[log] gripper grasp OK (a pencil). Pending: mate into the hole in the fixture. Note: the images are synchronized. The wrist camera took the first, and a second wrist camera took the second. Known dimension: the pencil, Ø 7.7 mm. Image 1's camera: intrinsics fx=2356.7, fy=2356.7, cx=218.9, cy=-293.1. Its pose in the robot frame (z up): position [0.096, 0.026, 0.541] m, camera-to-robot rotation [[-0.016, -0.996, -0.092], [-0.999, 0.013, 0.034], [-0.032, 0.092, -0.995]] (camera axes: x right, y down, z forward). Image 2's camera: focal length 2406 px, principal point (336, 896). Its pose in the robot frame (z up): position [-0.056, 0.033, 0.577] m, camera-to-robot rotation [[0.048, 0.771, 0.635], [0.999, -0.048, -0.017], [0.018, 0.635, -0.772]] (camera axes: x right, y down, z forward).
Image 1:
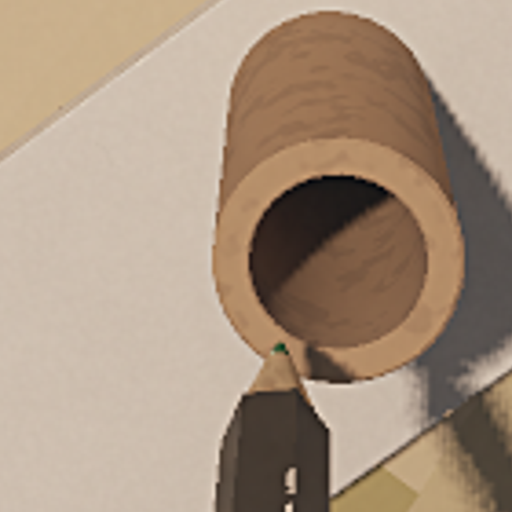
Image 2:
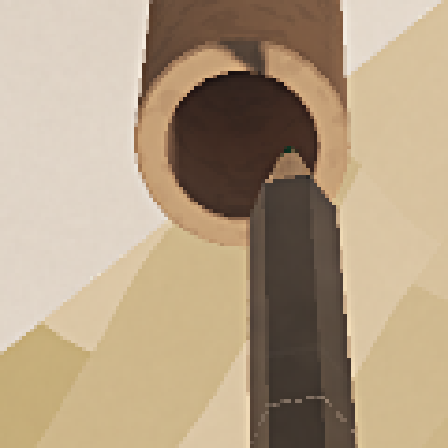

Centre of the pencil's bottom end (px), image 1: (280, 346)
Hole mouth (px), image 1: (338, 263)
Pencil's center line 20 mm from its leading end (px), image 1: (274, 462)
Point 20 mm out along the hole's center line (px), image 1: (343, 353)
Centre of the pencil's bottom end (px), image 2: (289, 149)
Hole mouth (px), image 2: (242, 147)
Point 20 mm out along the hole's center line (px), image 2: (239, 237)
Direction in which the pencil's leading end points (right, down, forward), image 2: [-0.03, -0.61, 0.80]
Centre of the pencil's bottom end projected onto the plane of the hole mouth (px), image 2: (289, 109)
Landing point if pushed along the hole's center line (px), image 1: (281, 304)
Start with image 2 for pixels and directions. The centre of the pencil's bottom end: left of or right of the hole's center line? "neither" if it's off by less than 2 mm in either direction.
Right
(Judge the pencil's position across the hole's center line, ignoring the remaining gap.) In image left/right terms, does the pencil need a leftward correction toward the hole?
Yes
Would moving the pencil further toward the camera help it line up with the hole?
No
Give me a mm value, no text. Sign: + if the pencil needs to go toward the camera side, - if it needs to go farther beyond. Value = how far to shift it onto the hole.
-3.7
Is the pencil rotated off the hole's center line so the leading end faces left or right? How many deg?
Left, 1°
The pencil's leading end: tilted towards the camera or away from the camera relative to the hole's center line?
Away
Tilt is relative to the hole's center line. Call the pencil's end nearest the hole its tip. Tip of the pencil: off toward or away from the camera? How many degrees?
Away, 2°
